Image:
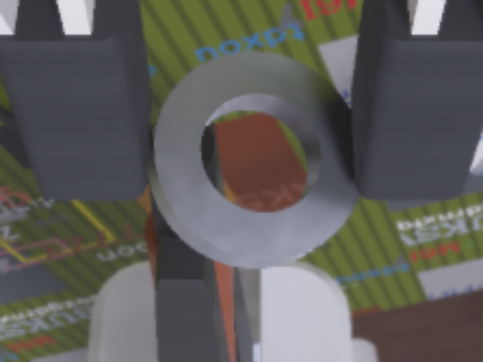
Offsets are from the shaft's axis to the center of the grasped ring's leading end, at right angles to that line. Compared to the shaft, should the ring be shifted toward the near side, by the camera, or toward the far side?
Toward the far side, 5.7 mm.
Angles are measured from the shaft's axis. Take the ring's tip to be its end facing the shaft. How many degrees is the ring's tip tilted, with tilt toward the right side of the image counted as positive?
-12°
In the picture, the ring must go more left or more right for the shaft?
More left
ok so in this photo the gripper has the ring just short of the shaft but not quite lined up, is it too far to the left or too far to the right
too far to the right
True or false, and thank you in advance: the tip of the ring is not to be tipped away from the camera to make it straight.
True
